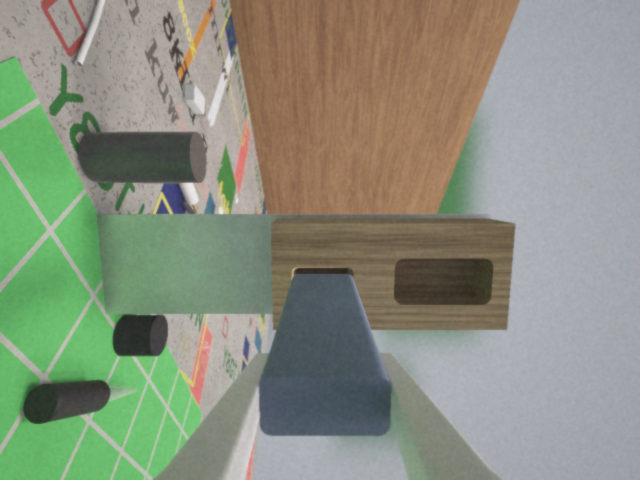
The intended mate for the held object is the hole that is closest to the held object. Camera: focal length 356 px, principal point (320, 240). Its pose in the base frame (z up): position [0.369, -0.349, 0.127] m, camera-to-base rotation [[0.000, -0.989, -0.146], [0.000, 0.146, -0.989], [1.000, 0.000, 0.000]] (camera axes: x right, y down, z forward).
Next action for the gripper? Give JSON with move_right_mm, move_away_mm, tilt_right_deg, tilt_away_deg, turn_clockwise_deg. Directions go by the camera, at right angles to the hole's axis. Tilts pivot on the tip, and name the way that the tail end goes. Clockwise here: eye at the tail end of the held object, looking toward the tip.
{"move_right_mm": 0.0, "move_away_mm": -0.1, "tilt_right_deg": 0, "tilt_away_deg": 0, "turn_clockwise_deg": 0}

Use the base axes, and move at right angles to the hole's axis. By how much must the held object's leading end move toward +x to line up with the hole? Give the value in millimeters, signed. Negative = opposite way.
0.1

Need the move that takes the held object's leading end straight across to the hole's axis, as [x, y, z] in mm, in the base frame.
[0.1, 0.0, 0.0]

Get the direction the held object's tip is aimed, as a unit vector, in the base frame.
[0.00, -1.00, 0.00]
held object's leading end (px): (322, 288)
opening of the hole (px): (322, 282)
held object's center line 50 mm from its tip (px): (323, 330)
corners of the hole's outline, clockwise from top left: (293, 268), (351, 268), (351, 295), (293, 295)
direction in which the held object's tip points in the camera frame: [0.00, -0.15, 0.99]
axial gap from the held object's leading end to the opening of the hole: 10.7 mm
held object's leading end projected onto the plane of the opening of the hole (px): (322, 282)
